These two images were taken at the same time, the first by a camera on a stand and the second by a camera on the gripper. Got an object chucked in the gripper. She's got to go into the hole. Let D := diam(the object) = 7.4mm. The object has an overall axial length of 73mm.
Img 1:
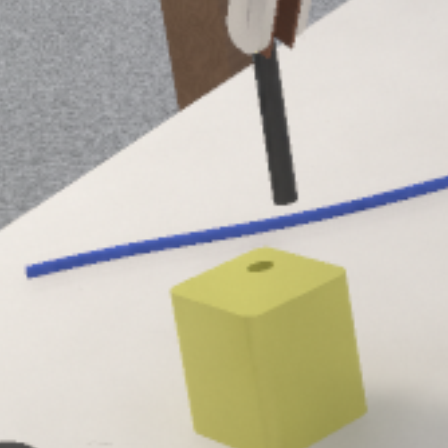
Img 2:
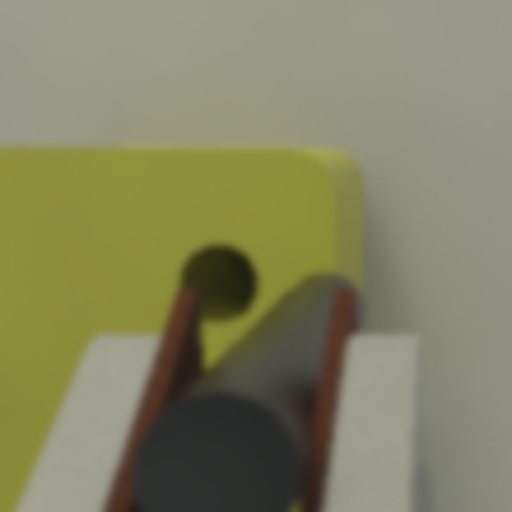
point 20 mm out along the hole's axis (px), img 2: (182, 304)
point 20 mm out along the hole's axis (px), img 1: (250, 202)
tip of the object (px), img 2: (324, 313)
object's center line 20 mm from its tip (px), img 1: (276, 136)
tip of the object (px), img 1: (285, 201)
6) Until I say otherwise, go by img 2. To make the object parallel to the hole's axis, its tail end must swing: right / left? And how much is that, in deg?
left, 1°
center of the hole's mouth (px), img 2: (218, 283)
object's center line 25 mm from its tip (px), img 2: (302, 346)
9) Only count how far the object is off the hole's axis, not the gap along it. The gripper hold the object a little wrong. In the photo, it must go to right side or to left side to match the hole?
Left side
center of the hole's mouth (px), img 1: (260, 266)
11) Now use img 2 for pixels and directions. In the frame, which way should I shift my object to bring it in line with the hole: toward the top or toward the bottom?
top
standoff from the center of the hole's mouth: 16.3 mm
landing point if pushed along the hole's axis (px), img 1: (294, 252)
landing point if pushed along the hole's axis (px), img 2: (339, 296)
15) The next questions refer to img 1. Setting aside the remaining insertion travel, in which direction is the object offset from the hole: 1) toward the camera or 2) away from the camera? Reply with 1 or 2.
2
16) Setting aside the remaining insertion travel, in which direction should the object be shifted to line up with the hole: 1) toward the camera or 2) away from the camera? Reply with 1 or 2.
1
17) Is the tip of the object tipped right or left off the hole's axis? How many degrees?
left, 1°
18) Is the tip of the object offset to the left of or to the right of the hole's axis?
right
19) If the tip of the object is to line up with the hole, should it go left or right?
left
